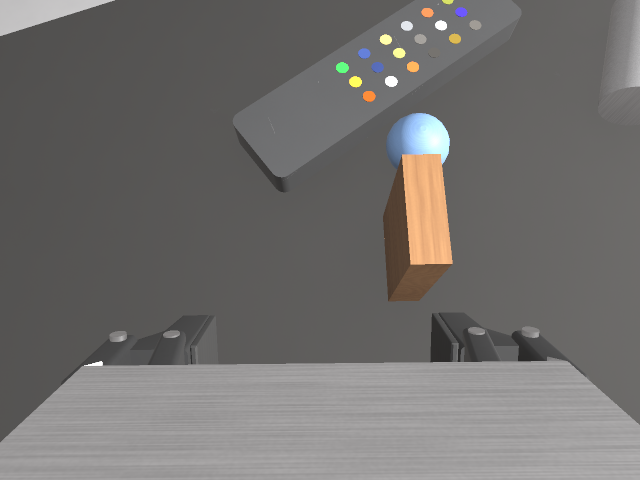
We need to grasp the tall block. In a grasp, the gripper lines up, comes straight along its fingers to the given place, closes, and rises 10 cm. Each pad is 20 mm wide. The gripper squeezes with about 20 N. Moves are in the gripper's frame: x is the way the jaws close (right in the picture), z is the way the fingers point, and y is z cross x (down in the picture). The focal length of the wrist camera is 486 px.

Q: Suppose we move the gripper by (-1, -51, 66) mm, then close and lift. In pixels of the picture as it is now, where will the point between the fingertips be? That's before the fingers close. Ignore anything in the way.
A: (319, 176)

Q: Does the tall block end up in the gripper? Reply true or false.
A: false

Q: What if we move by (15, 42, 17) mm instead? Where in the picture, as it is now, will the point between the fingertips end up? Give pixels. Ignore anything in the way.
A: (364, 427)

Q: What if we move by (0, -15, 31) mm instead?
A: (323, 275)
